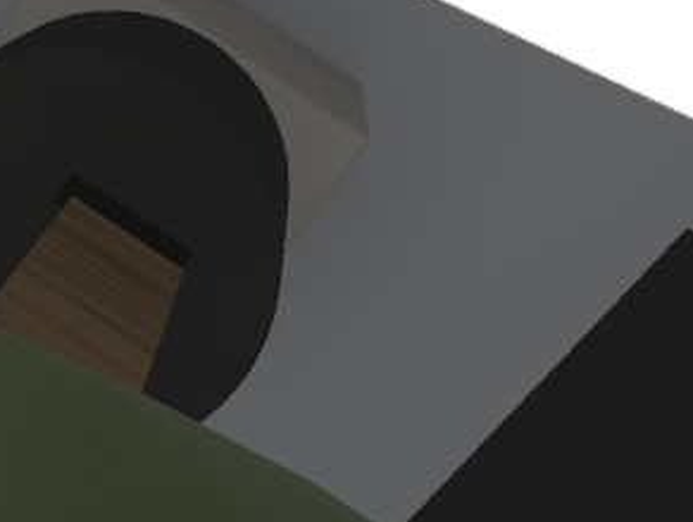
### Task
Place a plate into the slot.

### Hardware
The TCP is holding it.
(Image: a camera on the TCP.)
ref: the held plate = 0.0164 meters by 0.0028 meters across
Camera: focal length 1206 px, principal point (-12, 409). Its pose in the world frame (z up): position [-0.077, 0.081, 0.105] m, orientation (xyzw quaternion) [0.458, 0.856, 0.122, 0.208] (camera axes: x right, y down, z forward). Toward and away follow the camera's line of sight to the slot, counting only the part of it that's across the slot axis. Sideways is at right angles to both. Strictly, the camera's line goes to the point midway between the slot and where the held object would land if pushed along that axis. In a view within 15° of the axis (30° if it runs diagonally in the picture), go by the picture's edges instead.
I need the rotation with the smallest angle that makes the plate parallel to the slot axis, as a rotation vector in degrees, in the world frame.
[0, 0, 0]
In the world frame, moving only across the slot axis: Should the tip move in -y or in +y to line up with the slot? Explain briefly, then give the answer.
Move right ≈ -0.8 mm, along [-0.10, 1.00, 0.00]
Move away from the camera ≈ -0.2 mm, along [1.00, 0.10, 0.00]
y: -0.8 × 1.0 + -0.2 × 0.1 = -0.8 mm
So: -y
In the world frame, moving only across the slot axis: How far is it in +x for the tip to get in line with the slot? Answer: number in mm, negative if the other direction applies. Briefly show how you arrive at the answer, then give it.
Move right ≈ -0.8 mm, along [-0.10, 1.00, 0.00]
Move away from the camera ≈ -0.2 mm, along [1.00, 0.10, 0.00]
x: -0.8 × -0.1 + -0.2 × 1.0 = -0.1 mm
So: -0.1
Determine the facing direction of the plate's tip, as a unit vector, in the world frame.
[0.00, 0.00, -1.00]
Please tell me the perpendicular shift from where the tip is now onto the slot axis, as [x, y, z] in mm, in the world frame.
[-0.1, -0.8, 0.0]
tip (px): (121, 242)
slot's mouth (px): (122, 226)
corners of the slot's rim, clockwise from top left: (72, 170), (193, 251), (172, 281), (52, 201)
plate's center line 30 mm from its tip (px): (77, 324)
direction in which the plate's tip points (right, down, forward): [0.25, -0.40, 0.88]
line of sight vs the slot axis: 17°
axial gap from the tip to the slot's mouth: 5.1 mm
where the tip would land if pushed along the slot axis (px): (127, 231)
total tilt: 0°
